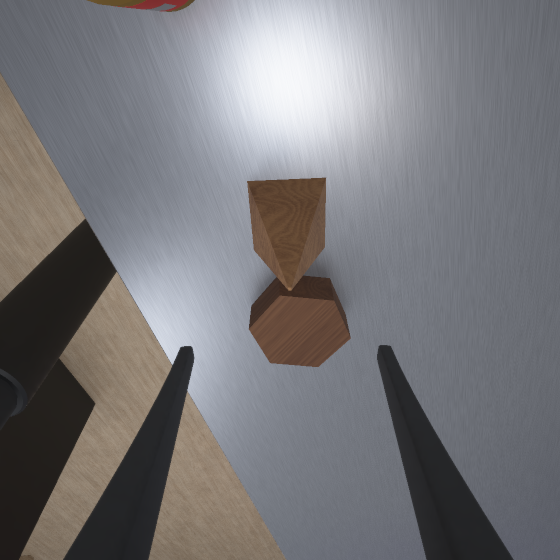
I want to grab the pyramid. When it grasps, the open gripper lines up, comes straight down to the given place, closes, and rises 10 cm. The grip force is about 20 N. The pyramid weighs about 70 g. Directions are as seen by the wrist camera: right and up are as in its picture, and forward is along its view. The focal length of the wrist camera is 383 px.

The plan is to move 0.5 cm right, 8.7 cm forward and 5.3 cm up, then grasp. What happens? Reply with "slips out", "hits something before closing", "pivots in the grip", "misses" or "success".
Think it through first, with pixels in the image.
Open fingertips: (234, 236) and (347, 235)
Their height above the table: 7.3 cm
Way in: clear.
Between the pads: nothing. They close 0.8 cm to the side of it.
Answer: misses

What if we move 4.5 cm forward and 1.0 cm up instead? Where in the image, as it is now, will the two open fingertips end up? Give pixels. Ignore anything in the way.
(214, 313) and (353, 312)

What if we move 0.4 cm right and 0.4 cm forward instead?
(206, 350) and (386, 349)

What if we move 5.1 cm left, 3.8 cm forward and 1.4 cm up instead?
(102, 306) and (245, 305)

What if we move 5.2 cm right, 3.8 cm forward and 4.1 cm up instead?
(323, 249) and (468, 248)

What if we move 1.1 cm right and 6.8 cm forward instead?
(242, 328) and (366, 328)

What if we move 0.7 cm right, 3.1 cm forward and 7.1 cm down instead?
(224, 498) and (375, 498)

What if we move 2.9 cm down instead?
(193, 430) and (377, 430)

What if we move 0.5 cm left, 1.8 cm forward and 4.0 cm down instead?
(192, 441) and (355, 441)
